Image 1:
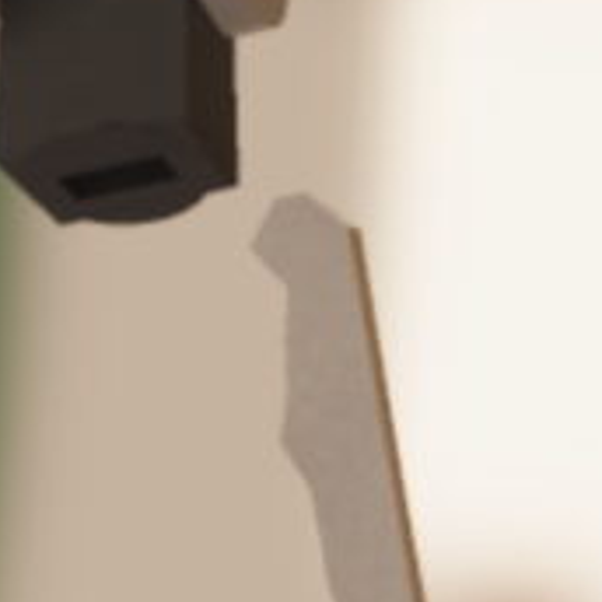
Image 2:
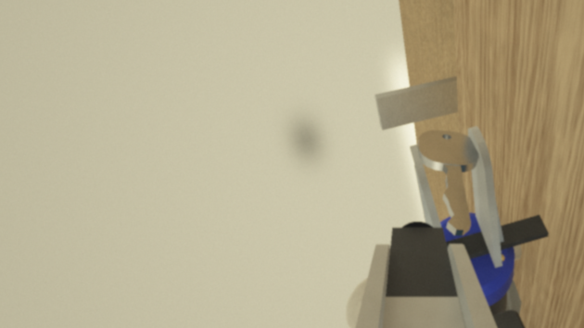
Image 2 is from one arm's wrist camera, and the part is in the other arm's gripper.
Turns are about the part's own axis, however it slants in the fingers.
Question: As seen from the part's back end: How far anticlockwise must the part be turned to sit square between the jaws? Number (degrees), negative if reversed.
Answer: -21
